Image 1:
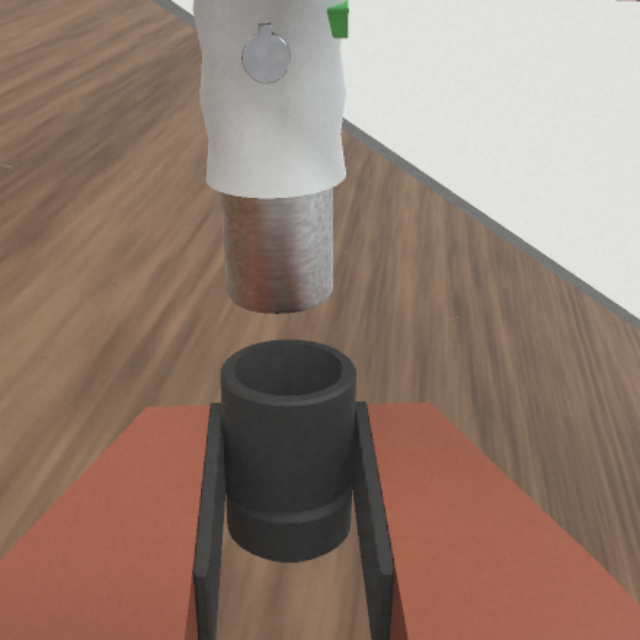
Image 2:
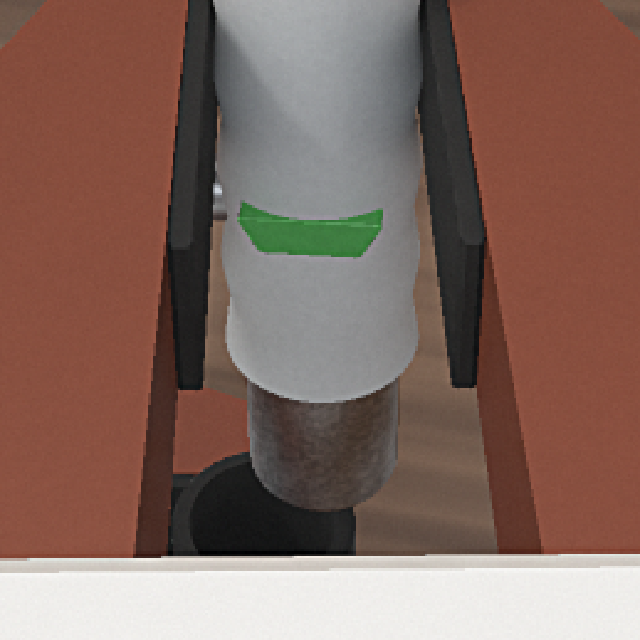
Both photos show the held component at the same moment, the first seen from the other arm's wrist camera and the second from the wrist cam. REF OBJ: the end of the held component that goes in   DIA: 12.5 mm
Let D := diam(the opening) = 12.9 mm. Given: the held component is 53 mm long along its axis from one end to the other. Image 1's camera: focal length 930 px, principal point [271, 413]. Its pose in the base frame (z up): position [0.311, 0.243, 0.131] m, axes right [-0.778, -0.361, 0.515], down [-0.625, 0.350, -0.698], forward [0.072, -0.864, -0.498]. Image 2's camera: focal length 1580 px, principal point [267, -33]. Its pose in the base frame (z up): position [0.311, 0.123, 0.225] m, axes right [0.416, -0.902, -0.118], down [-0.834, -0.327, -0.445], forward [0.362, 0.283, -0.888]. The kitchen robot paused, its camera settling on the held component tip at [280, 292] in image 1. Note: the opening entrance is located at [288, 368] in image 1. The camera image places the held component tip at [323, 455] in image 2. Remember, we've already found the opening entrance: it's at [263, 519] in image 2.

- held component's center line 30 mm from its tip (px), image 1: [270, 18]
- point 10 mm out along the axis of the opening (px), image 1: [287, 289]
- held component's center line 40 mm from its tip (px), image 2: [317, 58]
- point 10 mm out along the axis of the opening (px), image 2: [260, 439]
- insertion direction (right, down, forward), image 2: [0.02, 0.85, 0.53]
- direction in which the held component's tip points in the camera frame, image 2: [0.03, 0.86, 0.50]
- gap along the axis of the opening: 7 mm
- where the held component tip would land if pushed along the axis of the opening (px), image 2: [324, 513]
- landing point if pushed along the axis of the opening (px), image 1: [280, 348]
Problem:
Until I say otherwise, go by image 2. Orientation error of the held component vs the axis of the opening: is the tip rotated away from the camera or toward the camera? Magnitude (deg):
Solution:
toward, 1 deg
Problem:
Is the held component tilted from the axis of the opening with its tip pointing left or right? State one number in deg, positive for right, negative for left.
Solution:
0
